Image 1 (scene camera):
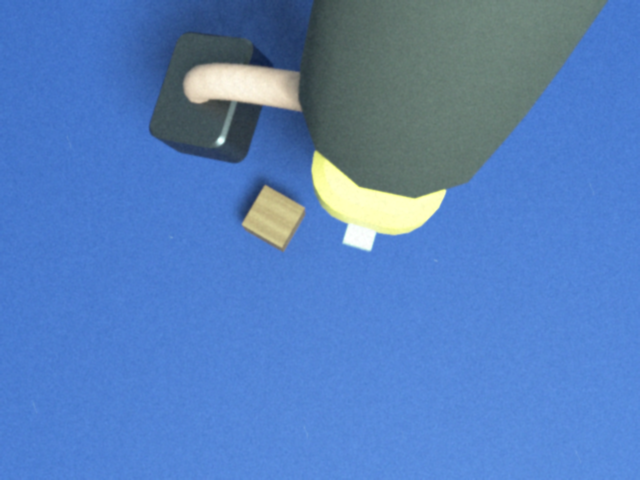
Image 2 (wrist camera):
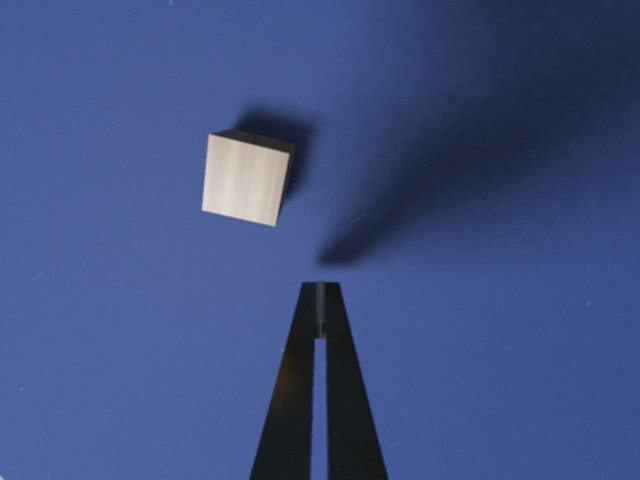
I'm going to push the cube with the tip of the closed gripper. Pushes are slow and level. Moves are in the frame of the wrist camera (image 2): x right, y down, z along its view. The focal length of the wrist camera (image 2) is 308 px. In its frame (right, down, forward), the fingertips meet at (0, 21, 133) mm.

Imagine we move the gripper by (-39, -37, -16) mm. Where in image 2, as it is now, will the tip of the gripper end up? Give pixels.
(218, 195)

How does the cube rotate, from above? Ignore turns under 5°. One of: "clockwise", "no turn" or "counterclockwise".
clockwise
